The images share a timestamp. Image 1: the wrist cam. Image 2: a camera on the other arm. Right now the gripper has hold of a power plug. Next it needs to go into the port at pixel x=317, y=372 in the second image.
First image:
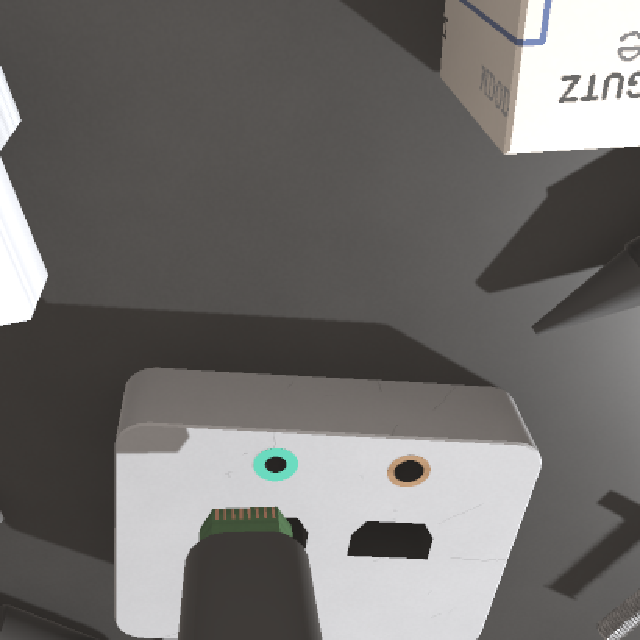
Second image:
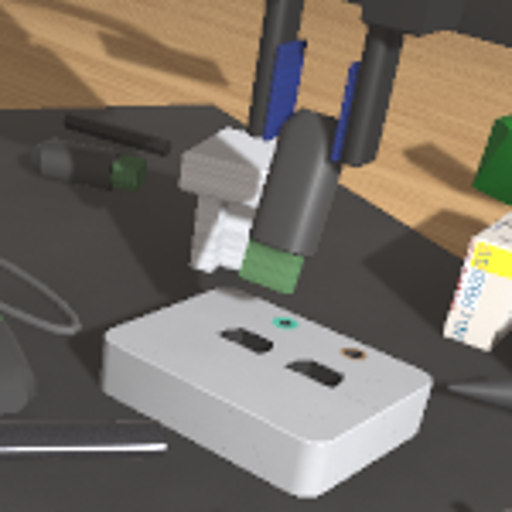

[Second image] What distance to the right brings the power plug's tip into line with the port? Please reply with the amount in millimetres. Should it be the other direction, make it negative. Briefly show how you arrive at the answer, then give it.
Tip at (267, 285), port at (317, 372)
Gap along the axis ≈ 12.0 mm
Pushed straight in, it lands at (261, 321)
Its miss has a component of 64.9 px to the left
Scale that way ≈ 3.26 px/mm
Offset = 64.9 / 3.26 = 19.9 mm
So: 19.9
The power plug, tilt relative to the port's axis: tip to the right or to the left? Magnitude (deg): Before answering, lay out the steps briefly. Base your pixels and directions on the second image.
Tip at (267, 285)
30 mm back along its center line: (300, 185)
If it were straight, that would be at (285, 186)
The difference has a component of 13.3 px to the right
At about 3.38 px/mm, that's 13.3 / 3.38 = 3.9 mm
Its rear end leans asin(3.9 / 30) = 7° that way, so its tip points to the left
So: 7 degrees left
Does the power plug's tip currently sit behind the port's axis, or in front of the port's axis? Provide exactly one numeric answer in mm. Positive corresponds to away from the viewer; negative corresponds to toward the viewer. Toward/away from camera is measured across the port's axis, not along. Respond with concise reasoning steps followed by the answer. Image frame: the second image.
The second image: tip at (267, 285), port at (317, 372)
The first image: tip at (245, 531), port at (391, 540)
Let g be the gap along the axis, d the offset away from the second image's camera, and s the offset to the right in the second image
s ≈ -19.9 mm
In the second image it looks 22.9 mm out along the axis: 0.9 g + 0.43 d + 0.02 s = 22.9
In the first image it looks -5.9 mm out along the axis: 0.77 g - 0.63 d - 0.14 s = -5.9
Solving: g = 12.2 mm, d = 28.7 mm
So: 28.7
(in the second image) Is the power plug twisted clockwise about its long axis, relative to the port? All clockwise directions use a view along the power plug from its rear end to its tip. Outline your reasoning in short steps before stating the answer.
Across its tip, its midline runs from (245, 276) to (291, 294)
Matched to the port, that would run from (246, 276) to (289, 294)
So it's rolled about 6° anticlockwise
So: No
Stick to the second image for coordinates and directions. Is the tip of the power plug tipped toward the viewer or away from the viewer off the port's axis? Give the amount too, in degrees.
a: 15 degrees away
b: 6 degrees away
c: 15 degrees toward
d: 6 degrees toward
c
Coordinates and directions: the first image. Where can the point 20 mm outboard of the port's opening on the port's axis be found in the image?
(410, 626)
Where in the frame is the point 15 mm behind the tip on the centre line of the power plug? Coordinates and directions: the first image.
(247, 582)
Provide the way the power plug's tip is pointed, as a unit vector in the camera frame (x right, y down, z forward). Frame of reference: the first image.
[-0.01, -0.23, 0.97]
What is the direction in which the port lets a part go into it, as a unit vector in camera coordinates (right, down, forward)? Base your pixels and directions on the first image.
[-0.01, -0.49, 0.87]
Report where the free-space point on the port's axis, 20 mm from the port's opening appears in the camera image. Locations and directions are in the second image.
(331, 308)
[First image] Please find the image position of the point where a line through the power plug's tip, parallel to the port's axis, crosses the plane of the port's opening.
(244, 483)
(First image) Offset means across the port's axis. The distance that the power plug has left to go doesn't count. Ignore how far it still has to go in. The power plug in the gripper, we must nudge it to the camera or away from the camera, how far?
Away from the camera, 20.7 mm.
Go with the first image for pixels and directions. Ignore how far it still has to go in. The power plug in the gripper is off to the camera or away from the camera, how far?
To the camera, 20.7 mm.
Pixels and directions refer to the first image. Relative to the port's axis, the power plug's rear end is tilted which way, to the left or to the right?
Right
